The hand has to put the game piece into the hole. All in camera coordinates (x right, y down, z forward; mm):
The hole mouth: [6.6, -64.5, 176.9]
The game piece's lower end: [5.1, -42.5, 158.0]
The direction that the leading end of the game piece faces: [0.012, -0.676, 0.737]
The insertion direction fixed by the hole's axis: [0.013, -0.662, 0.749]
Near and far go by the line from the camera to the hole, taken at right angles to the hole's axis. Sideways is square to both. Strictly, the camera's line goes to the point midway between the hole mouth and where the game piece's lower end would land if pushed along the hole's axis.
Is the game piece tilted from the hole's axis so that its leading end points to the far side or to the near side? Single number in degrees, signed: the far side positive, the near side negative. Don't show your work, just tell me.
-1
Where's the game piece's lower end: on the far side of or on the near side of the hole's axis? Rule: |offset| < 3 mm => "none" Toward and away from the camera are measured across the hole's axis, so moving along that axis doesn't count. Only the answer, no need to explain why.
Far side
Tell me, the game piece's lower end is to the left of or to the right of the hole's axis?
Left
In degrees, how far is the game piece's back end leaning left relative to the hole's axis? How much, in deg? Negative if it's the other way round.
0
